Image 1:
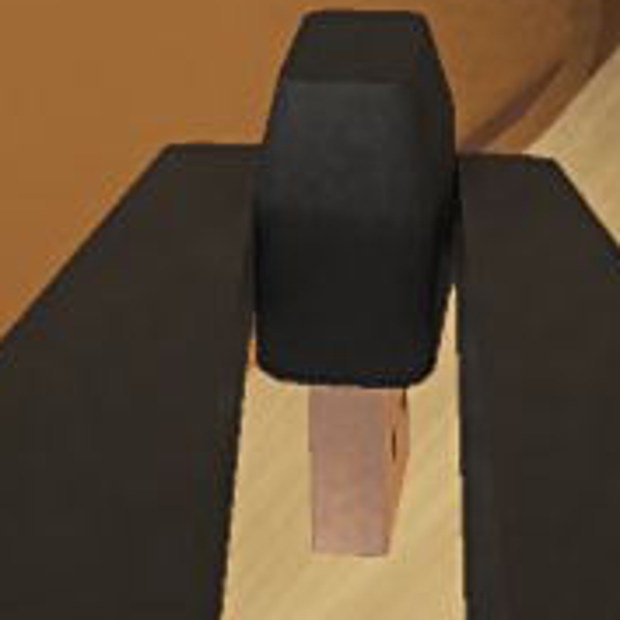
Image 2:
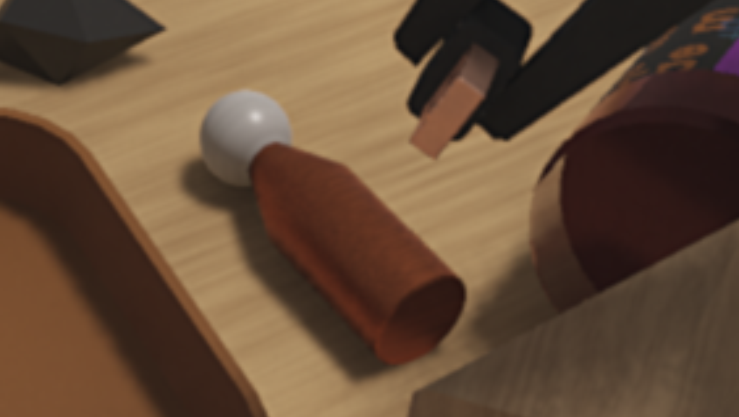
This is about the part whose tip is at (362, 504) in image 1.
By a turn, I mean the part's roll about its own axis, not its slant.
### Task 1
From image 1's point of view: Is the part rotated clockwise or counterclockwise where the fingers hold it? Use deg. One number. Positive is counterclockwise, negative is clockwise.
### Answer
-6
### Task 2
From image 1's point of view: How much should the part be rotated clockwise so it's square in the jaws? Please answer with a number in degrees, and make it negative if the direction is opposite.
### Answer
-6
